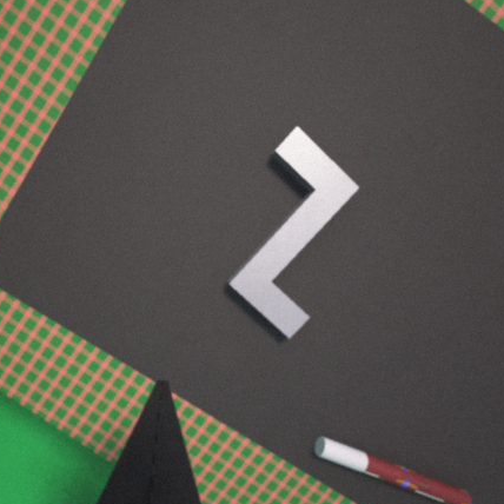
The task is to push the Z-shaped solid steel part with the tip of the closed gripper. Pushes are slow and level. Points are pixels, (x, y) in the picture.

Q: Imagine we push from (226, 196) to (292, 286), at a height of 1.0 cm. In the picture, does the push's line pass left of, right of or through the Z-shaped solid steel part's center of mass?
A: Left of it

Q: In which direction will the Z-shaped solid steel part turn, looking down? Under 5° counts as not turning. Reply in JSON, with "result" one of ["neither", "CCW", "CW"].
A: {"result": "CCW"}
